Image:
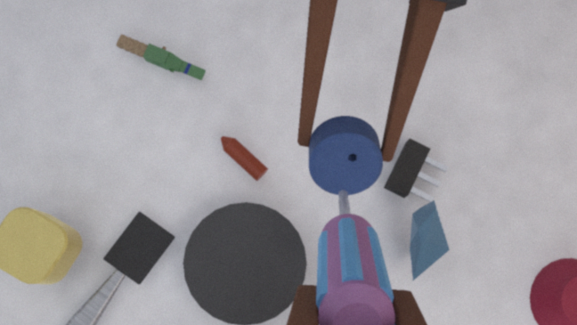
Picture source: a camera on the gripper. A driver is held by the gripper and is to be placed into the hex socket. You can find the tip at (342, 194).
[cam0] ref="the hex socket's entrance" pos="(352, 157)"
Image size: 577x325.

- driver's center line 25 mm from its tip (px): (344, 212)
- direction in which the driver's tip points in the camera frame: [0.02, -0.28, 0.96]
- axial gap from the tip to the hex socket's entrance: 26 mm
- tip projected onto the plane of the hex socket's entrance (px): (339, 157)
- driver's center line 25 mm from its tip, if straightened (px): (346, 236)

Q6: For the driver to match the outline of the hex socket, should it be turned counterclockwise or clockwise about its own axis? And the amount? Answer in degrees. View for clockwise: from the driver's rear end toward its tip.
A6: Can't tell exactly from this view: probably between 7 degrees clockwise and 23 degrees counterclockwise. A closer look or another angle would help.

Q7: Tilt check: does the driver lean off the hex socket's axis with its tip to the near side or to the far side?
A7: far side

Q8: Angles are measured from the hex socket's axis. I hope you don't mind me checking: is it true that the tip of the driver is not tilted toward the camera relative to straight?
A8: Yes
